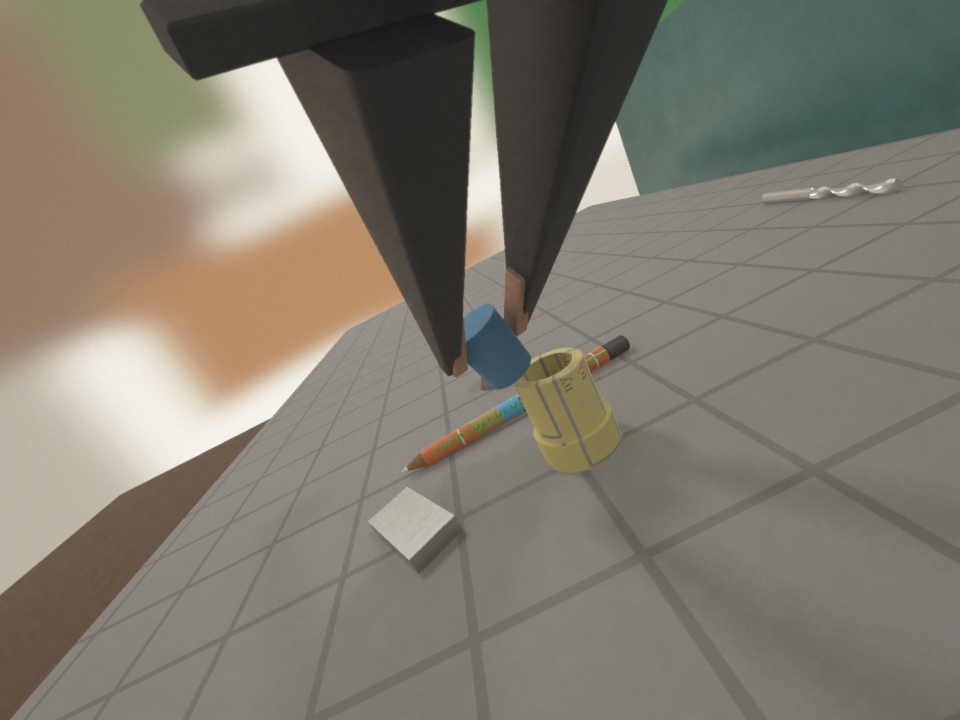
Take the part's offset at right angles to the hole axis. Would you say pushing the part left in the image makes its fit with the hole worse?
Yes
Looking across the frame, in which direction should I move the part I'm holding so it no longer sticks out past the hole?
To the right.
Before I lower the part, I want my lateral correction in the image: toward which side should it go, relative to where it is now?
The right.
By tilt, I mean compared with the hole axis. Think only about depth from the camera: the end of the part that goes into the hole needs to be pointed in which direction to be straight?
Toward the camera
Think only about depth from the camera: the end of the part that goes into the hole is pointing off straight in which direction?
Away from the camera
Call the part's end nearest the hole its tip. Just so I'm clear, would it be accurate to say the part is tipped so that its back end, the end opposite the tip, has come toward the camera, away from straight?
Yes
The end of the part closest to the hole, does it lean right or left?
It leans right.
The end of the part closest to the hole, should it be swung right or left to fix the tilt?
It should be swung left.
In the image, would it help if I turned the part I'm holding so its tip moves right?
No
